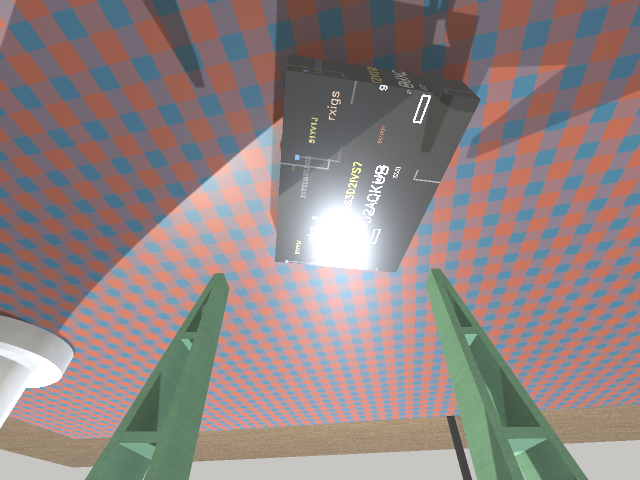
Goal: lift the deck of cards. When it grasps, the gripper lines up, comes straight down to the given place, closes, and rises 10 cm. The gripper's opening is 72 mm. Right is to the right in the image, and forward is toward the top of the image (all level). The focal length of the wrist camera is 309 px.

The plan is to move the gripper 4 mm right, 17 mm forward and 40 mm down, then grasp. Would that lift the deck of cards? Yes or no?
No

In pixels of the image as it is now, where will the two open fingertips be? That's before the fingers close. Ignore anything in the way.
(248, 178) and (423, 173)
